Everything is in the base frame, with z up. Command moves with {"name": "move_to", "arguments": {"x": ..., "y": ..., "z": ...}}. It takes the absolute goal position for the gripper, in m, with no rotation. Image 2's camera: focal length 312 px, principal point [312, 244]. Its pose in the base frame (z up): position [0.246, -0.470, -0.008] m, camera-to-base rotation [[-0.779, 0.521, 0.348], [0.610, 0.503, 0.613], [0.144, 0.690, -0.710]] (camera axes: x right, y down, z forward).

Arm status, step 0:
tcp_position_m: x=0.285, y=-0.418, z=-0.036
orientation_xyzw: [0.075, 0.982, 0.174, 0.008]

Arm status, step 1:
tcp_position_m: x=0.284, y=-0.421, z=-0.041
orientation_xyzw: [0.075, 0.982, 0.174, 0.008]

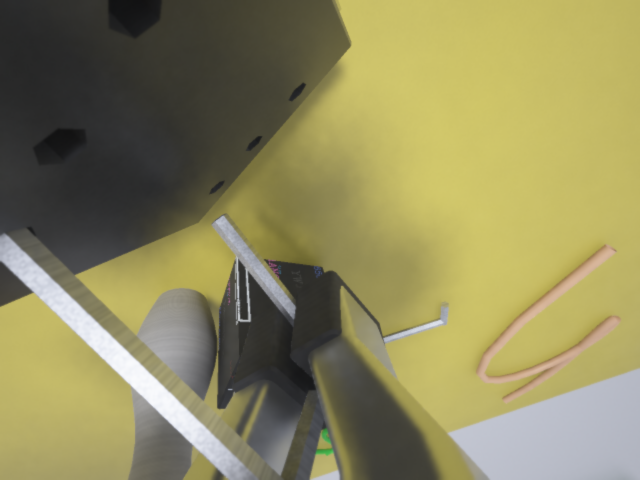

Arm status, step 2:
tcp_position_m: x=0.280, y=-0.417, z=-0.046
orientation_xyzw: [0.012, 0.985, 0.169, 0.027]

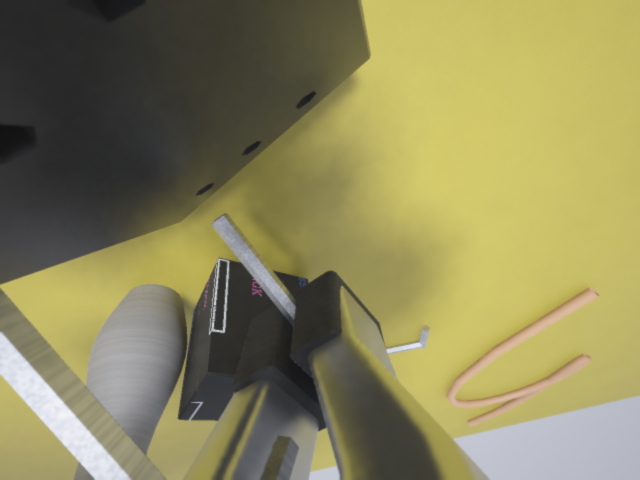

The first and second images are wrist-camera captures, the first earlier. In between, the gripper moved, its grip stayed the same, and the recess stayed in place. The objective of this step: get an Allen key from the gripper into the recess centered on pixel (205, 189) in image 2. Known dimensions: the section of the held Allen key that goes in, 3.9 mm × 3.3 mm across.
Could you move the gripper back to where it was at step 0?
{"name": "move_to", "arguments": {"x": 0.285, "y": -0.418, "z": -0.036}}
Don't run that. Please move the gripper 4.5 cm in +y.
{"name": "move_to", "arguments": {"x": 0.280, "y": -0.372, "z": -0.046}}
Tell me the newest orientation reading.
[0.012, 0.985, 0.169, 0.027]
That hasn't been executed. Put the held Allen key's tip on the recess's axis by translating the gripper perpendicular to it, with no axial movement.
{"name": "move_to", "arguments": {"x": 0.279, "y": -0.416, "z": -0.047}}
